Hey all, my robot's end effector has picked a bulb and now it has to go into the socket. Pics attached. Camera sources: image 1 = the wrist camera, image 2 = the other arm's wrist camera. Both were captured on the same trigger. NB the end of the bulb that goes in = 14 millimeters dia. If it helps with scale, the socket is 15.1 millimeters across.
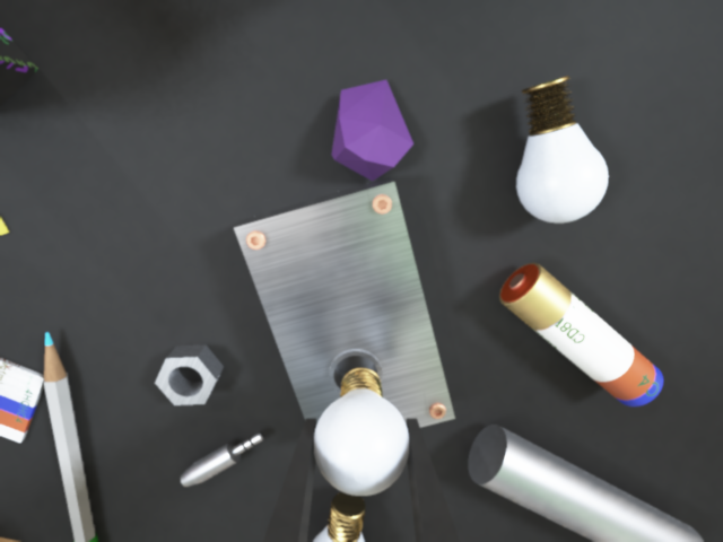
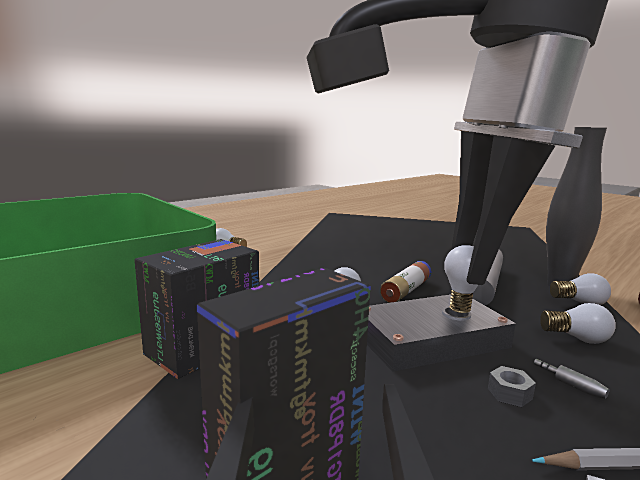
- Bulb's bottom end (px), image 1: (361, 384)
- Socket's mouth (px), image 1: (355, 375)
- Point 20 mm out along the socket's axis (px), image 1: (356, 409)
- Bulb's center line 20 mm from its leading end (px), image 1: (361, 420)
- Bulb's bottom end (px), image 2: (460, 308)
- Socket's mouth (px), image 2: (456, 311)
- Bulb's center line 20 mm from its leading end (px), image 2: (463, 280)
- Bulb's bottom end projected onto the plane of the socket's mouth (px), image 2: (459, 310)
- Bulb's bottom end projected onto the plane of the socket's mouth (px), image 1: (361, 382)
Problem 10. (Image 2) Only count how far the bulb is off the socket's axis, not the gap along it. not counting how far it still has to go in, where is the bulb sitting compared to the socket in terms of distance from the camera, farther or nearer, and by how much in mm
farther, 3.0 mm
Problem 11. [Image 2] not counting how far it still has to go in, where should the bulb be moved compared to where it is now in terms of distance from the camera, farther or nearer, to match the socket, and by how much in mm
nearer, 3.0 mm
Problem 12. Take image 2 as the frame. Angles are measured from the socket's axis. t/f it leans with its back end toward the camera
true
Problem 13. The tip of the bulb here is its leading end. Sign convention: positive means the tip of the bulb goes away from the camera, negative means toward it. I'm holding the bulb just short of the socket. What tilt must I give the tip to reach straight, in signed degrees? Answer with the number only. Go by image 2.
-2
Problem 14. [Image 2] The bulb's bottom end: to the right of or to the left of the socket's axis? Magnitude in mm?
1.8 mm right
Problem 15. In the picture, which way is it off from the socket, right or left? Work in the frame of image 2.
right
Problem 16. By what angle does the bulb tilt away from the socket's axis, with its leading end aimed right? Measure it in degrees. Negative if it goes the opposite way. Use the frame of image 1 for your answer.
2
